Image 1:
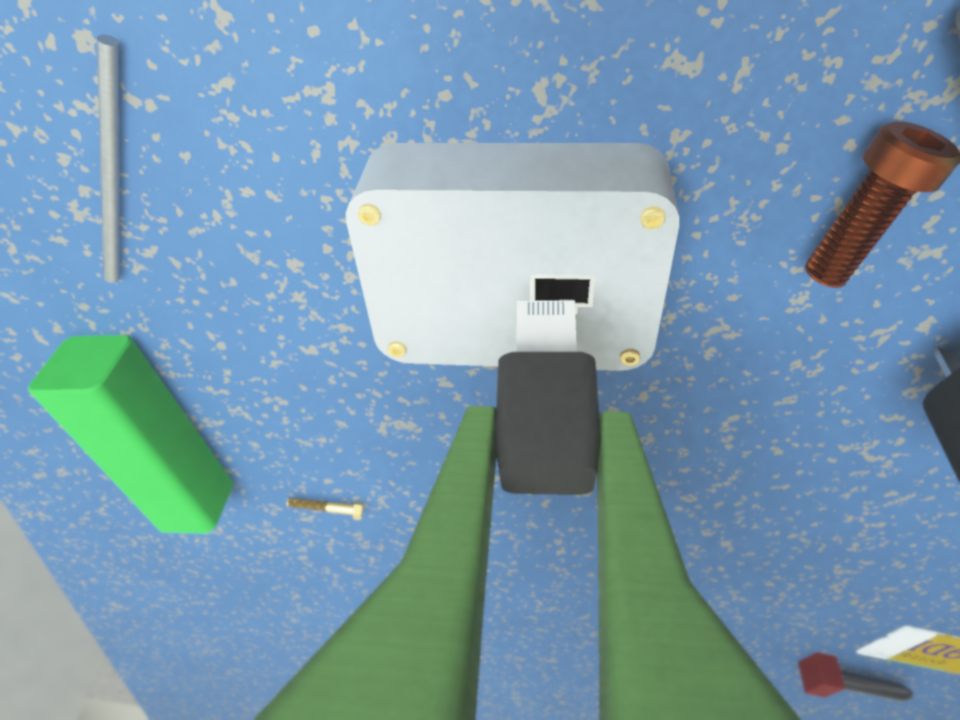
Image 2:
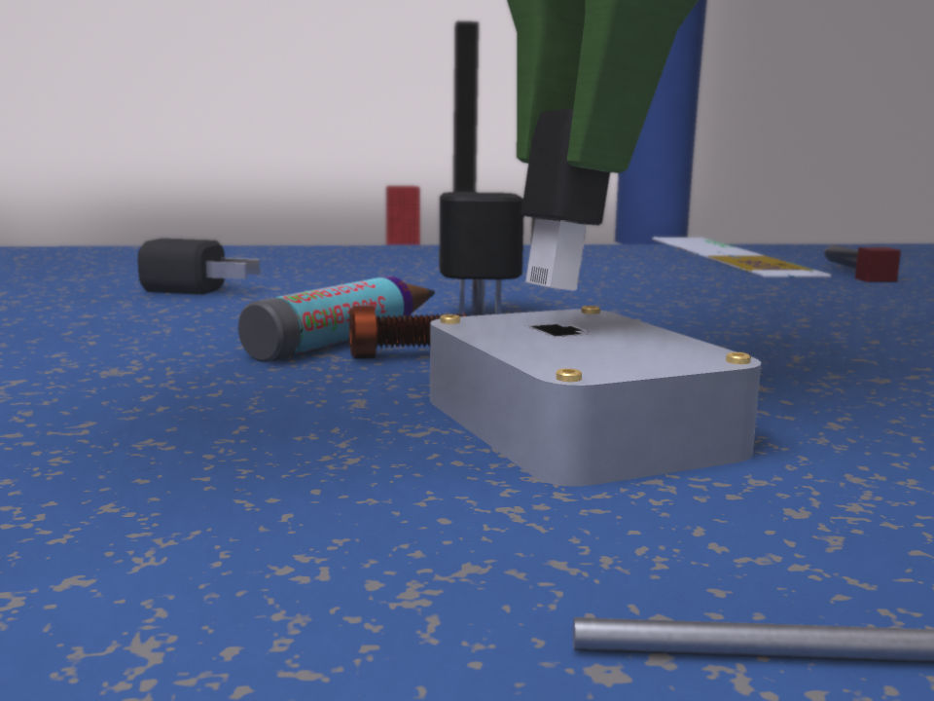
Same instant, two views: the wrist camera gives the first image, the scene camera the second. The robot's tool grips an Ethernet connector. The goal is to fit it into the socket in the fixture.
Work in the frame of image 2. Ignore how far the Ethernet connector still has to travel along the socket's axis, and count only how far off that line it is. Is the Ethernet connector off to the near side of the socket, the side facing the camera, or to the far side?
near

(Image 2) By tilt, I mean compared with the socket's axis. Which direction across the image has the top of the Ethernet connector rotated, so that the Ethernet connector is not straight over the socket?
Right

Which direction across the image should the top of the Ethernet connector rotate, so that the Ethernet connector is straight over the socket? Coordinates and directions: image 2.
Left

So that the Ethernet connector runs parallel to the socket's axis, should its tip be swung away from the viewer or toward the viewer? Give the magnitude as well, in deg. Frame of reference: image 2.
Away, 7°

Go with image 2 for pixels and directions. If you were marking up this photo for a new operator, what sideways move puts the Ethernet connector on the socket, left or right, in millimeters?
Right, 1.7 mm

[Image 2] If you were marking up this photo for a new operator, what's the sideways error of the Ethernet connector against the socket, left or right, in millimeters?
Left, 1.7 mm

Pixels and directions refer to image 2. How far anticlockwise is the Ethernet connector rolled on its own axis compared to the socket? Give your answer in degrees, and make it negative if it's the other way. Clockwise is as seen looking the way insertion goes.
0
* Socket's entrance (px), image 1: [561, 290]
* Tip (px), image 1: [545, 310]
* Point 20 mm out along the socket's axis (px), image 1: [560, 354]
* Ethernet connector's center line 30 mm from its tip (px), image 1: [547, 438]
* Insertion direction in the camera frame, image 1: [0.10, -0.72, 0.69]
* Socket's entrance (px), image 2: [555, 330]
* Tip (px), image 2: [550, 286]
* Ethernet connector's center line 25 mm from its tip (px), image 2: [567, 176]
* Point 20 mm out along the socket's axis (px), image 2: [559, 244]
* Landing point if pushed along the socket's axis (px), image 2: [548, 334]
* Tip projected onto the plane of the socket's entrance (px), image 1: [546, 277]

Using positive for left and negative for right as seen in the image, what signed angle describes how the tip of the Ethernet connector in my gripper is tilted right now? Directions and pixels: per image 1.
2°

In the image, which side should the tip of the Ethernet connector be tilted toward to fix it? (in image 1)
Right
